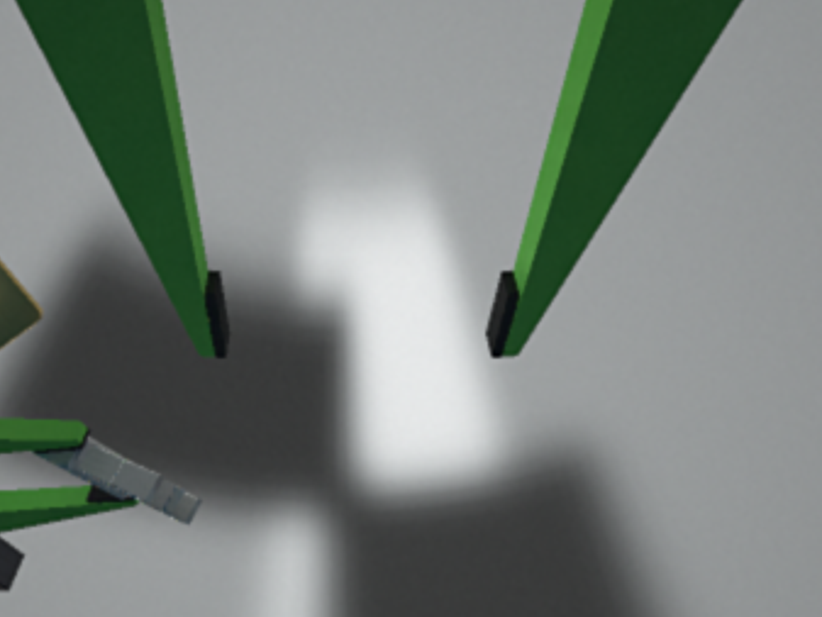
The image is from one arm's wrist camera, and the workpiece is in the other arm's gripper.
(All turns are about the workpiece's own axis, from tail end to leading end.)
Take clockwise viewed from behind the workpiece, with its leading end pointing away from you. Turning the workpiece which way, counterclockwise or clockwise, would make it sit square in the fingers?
counterclockwise
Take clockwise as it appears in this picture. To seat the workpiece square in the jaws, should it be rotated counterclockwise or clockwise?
clockwise
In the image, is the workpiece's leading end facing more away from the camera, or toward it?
toward
